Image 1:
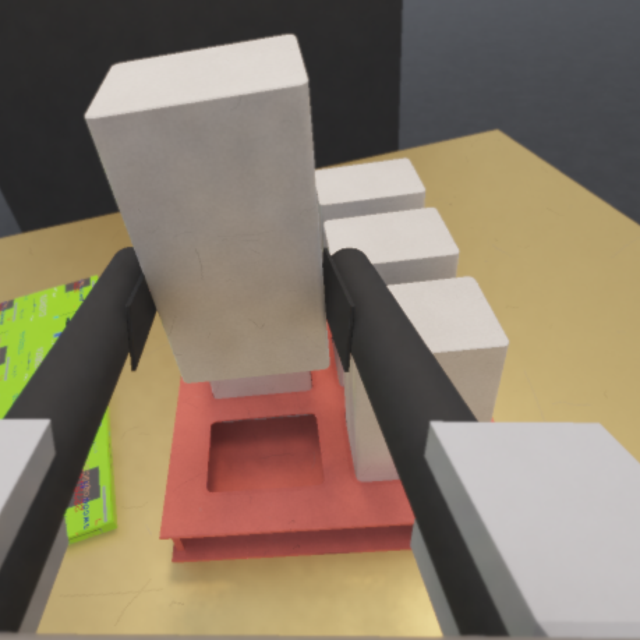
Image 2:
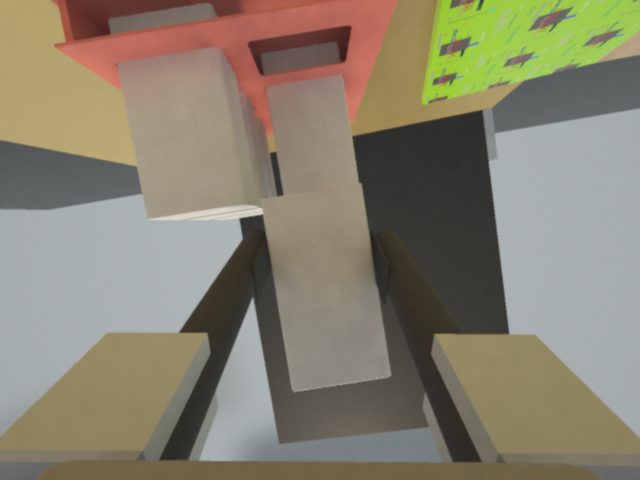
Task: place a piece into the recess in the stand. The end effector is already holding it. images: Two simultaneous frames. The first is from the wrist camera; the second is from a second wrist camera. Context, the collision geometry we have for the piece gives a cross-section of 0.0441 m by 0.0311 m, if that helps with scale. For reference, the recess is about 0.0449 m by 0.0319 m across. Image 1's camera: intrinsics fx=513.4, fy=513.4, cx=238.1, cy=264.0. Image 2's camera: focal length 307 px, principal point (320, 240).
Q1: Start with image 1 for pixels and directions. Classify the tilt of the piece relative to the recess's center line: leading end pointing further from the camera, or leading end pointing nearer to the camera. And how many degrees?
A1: 2.2° further
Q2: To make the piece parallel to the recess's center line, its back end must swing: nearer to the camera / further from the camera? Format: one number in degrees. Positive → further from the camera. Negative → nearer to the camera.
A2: 2.2
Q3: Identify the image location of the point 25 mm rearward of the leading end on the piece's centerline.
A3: (241, 279)
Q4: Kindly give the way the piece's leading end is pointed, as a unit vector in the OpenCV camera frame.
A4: [0.16, 0.76, 0.63]
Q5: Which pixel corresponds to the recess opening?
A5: (263, 449)
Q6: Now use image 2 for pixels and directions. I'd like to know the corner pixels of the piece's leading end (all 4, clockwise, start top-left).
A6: (259, 199), (361, 182), (354, 192), (271, 205)
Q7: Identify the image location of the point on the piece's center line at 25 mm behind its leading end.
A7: (320, 247)
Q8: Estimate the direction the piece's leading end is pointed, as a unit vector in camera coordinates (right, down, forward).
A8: [-0.16, -0.99, -0.03]
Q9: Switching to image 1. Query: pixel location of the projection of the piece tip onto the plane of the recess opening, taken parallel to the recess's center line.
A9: (277, 453)
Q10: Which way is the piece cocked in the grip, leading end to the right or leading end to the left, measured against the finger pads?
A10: Right
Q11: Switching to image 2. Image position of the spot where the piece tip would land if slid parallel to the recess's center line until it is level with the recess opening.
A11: (289, 54)
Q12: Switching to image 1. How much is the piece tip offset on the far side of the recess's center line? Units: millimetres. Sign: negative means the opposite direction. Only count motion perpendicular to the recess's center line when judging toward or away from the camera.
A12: -3
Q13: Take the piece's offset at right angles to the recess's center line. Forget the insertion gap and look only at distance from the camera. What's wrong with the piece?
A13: Too close to the camera.
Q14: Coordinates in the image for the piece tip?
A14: (254, 337)
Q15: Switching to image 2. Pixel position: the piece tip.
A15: (311, 195)
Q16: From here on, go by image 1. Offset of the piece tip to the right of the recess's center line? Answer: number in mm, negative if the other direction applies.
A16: 5
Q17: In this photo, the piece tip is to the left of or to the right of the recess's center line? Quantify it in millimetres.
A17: 5 mm right
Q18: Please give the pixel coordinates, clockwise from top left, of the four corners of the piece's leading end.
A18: (190, 310), (318, 295), (330, 369), (182, 384)
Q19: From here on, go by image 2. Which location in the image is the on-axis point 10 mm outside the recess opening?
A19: (305, 77)
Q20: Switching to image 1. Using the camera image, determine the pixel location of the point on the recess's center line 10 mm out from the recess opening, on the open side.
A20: (260, 434)
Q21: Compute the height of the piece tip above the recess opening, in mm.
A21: 65
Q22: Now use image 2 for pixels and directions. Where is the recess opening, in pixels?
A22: (301, 55)
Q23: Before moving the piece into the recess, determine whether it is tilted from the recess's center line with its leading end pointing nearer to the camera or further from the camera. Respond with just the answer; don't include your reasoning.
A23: Further
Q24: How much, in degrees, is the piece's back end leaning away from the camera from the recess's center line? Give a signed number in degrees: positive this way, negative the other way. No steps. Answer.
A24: -2.3
